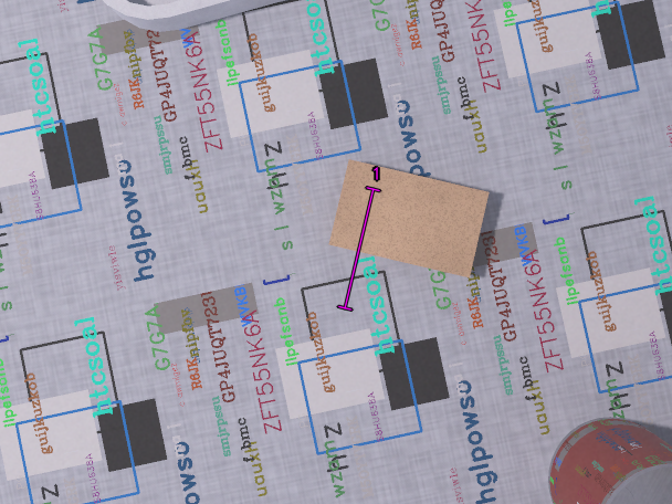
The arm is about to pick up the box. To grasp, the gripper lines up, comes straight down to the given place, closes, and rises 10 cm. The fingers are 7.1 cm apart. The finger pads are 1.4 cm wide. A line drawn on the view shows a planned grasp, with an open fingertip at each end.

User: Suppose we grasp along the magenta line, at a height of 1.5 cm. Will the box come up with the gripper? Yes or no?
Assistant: No
